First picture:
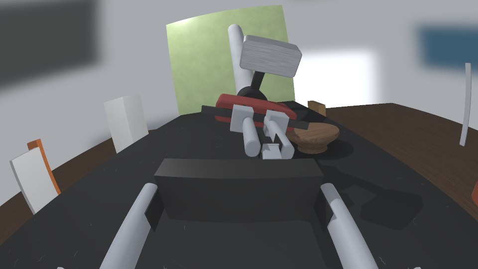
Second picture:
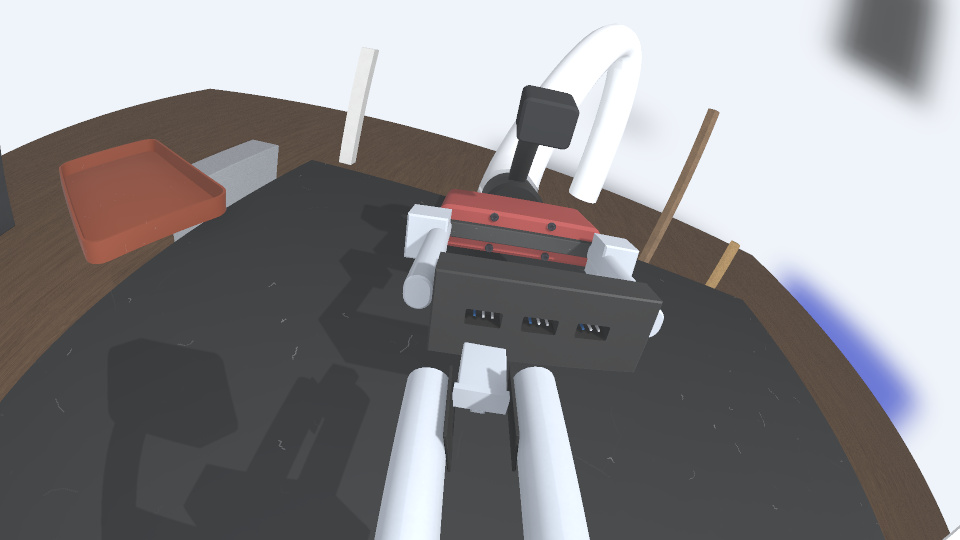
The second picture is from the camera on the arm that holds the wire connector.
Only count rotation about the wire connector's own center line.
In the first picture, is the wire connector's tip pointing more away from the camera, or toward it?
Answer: Toward
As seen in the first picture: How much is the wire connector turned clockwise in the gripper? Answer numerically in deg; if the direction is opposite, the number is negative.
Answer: -10.6
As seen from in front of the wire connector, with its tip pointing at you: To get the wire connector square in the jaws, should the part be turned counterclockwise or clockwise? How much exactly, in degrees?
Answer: Clockwise, 10.6°
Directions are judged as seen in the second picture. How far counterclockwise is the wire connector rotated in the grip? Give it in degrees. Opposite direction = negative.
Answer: -10.6
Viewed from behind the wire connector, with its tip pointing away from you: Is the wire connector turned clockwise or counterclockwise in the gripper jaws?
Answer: Clockwise
